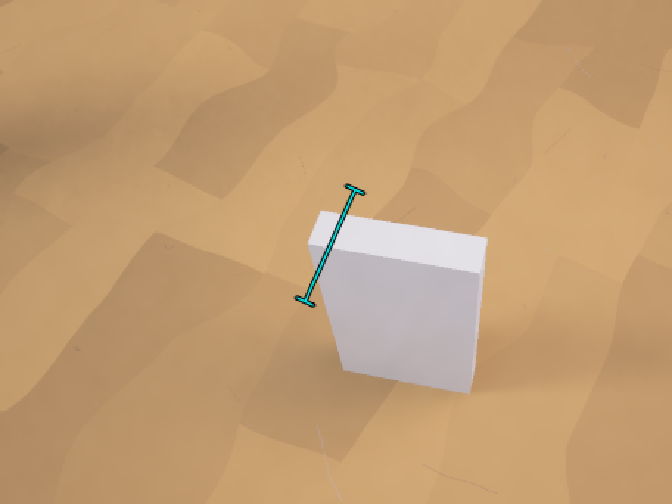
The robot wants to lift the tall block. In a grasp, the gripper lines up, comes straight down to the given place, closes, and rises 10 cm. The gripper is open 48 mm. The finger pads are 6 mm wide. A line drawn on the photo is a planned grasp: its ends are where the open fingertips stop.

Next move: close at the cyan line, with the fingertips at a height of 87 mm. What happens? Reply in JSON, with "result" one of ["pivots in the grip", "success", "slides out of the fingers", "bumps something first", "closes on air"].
{"result": "success"}
